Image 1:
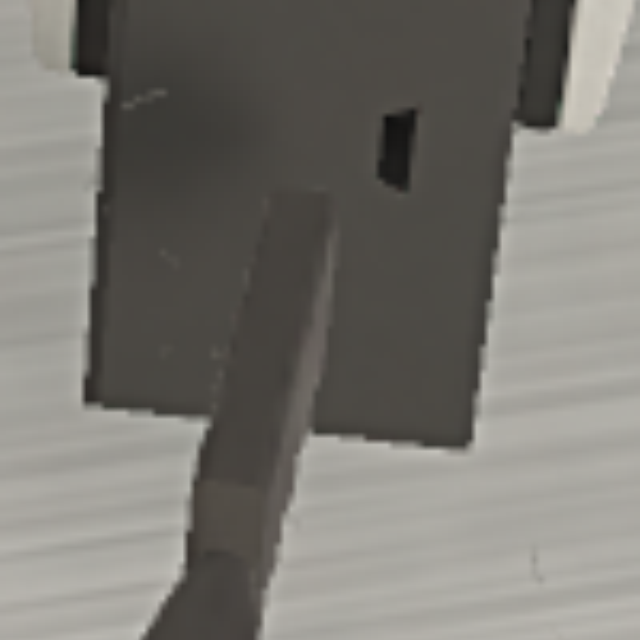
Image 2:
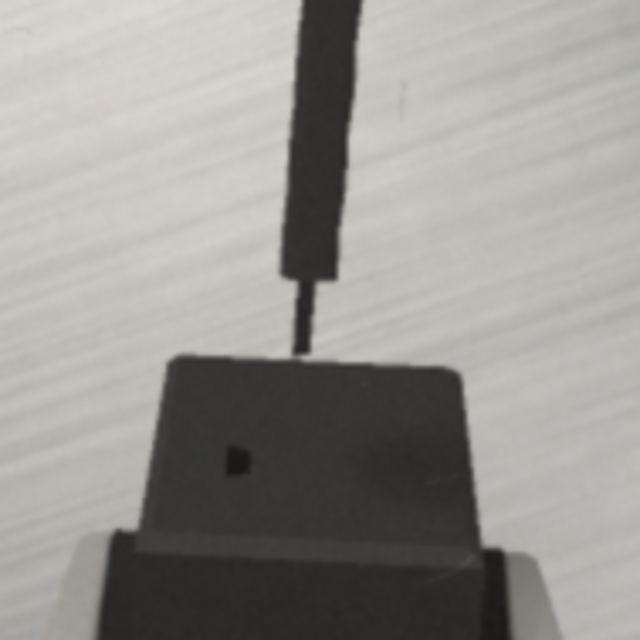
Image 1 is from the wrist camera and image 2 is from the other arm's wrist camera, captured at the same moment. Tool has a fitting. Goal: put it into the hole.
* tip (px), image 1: [310, 223]
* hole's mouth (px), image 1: [396, 150]
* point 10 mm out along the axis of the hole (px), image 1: [381, 248]
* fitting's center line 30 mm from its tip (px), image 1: [236, 517]
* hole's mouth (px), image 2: [239, 460]
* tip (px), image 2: [301, 343]
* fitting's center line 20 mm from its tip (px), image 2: [326, 56]
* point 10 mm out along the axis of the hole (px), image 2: [244, 322]
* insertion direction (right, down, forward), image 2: [-0.04, 0.92, 0.38]
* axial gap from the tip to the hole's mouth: 8.8 mm
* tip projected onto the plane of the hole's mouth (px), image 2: [295, 464]
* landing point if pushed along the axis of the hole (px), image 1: [325, 137]
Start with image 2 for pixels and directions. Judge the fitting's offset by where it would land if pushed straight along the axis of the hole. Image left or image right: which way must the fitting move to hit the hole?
Image left
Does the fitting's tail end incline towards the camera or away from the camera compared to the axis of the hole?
towards
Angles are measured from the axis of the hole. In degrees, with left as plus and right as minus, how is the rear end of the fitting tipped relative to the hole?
-2°
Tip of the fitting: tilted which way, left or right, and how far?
2° to the left
